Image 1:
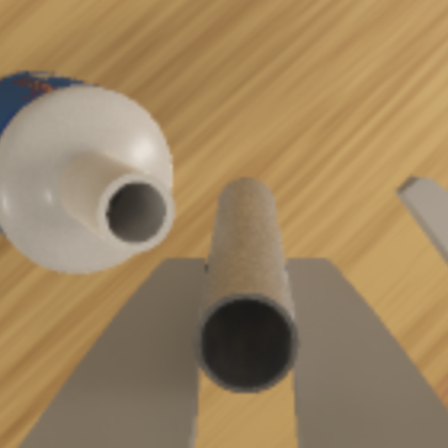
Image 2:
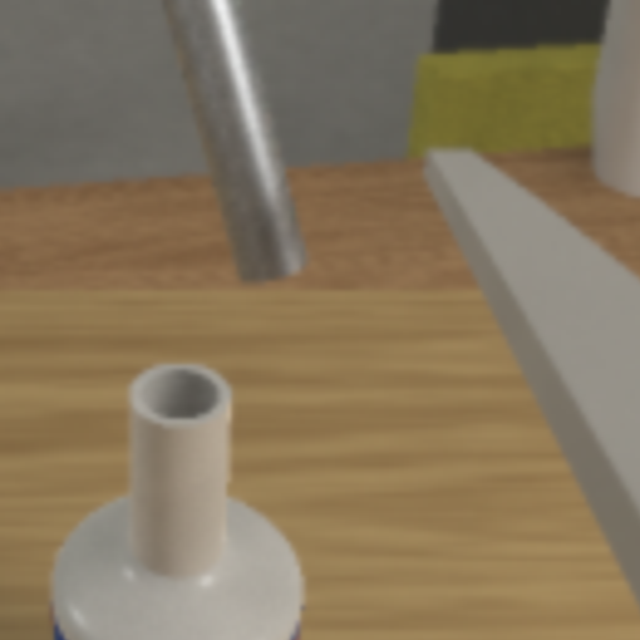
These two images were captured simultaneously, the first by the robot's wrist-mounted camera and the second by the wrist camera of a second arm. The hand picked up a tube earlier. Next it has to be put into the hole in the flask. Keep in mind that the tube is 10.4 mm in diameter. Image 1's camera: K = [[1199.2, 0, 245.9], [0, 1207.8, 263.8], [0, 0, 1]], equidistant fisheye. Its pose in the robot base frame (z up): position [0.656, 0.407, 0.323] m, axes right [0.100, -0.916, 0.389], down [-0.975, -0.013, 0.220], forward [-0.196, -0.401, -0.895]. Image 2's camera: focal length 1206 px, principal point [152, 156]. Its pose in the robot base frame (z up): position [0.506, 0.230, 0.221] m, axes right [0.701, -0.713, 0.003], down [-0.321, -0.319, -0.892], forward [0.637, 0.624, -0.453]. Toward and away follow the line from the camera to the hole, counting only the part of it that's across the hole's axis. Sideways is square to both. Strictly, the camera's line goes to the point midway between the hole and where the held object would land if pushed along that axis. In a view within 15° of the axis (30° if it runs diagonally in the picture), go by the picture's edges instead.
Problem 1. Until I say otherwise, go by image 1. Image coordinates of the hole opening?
[136, 212]

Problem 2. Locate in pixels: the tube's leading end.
[246, 206]

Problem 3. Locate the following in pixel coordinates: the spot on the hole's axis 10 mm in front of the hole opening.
[152, 222]

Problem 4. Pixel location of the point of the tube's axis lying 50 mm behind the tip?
[246, 256]

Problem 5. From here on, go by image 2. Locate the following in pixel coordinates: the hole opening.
[180, 393]

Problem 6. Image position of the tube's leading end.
[273, 269]

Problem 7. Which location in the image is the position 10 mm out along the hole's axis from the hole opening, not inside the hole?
[181, 341]

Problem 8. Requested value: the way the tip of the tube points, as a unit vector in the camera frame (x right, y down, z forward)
[0.27, 0.95, 0.16]

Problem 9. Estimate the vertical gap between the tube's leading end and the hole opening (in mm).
25.5 mm

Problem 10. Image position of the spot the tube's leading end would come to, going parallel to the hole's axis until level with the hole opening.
[265, 410]

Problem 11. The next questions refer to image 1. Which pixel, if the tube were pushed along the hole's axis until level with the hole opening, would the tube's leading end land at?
[196, 183]

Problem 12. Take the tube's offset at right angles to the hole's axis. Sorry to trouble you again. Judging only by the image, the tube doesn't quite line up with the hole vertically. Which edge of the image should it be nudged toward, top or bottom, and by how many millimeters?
Bottom, 10.6 mm

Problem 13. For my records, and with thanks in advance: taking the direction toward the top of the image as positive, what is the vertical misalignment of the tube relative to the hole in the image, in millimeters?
+10.6 mm

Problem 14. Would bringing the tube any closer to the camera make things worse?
No

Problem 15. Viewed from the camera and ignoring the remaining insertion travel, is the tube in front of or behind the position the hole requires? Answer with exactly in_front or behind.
behind

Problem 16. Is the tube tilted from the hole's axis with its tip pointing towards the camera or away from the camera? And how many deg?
away, 22°

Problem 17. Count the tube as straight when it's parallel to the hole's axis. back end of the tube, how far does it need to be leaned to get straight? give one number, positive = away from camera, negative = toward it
+22°

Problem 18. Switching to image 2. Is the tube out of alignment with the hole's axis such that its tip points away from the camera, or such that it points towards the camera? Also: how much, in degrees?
towards, 16°

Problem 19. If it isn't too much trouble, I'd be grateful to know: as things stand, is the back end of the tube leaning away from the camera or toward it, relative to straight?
Away
